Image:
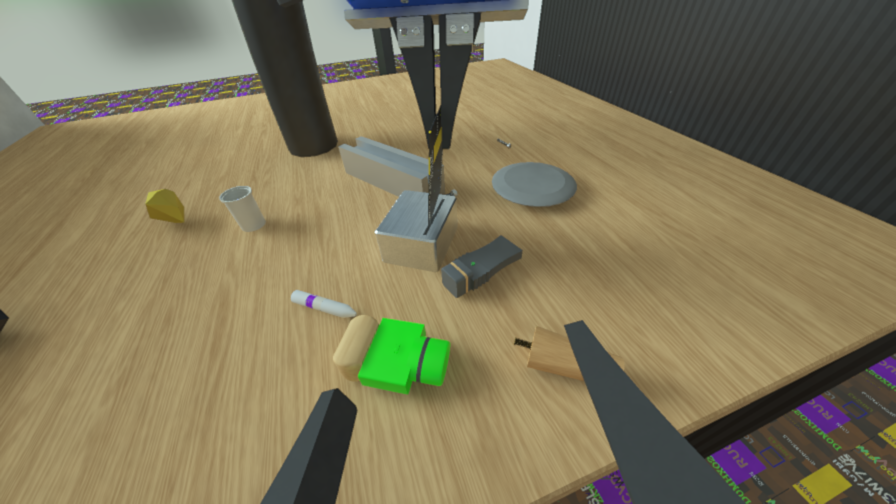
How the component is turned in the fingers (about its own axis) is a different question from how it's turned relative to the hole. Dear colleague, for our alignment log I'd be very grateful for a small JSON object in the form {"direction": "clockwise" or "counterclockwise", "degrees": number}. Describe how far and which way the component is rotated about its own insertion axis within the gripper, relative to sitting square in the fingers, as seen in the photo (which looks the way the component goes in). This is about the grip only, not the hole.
{"direction": "clockwise", "degrees": 7}
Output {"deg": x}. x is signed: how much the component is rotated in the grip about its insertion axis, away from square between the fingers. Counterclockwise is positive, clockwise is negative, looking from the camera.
{"deg": -7}
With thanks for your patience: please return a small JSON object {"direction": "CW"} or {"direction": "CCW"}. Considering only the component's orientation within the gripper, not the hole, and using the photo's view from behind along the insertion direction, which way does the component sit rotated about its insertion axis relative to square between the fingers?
{"direction": "CW"}
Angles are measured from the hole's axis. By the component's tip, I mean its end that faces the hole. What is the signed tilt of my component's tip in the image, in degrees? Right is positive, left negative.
-5°
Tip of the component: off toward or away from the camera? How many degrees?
Away, 8°
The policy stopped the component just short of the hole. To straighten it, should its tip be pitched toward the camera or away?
Its tip should be pitched toward the camera.
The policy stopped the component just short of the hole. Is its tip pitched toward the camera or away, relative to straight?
Its tip is pitched away from the camera.
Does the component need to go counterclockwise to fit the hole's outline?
No
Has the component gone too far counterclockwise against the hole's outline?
Yes
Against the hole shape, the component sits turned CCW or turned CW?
CCW
